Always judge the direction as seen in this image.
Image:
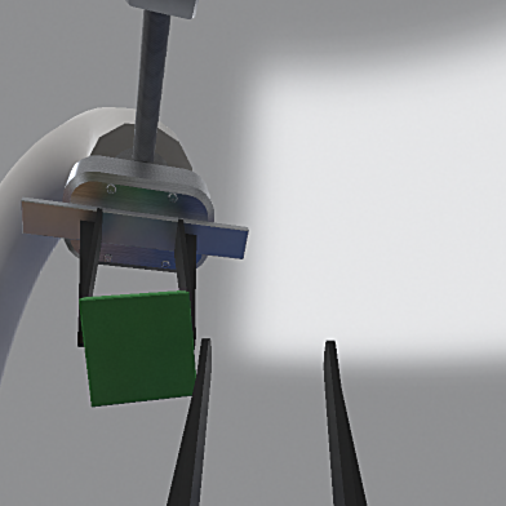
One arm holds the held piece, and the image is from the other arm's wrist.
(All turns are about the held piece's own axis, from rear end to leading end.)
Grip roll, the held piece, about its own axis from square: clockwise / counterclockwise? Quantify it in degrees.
9.6° counterclockwise
